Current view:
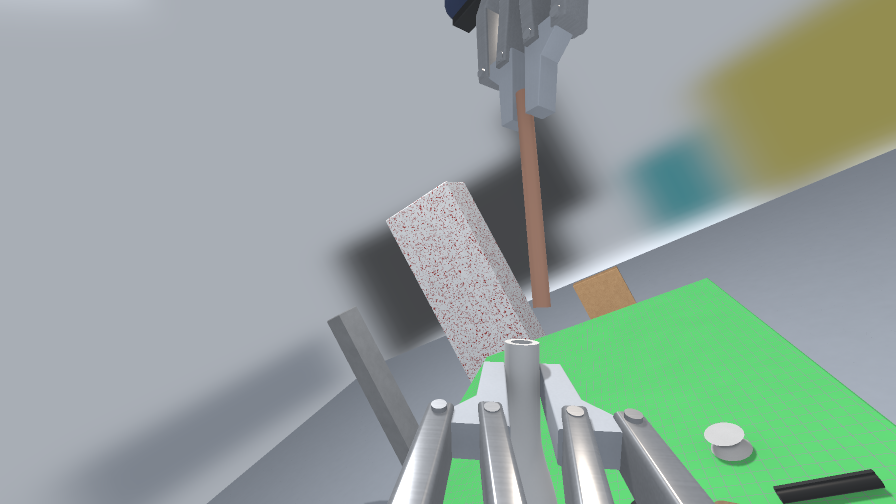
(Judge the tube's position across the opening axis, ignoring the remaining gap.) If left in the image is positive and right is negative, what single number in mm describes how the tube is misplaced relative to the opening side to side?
-7.9 mm

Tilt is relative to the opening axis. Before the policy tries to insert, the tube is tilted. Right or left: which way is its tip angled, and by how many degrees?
Right, 3.8 degrees

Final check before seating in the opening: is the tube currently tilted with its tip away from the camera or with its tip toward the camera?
It is tilted with its tip 4.0° toward the camera.

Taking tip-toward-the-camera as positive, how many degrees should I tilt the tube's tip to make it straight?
-4.0 degrees

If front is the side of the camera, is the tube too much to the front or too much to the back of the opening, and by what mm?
Too much to the back, 17.4 mm.
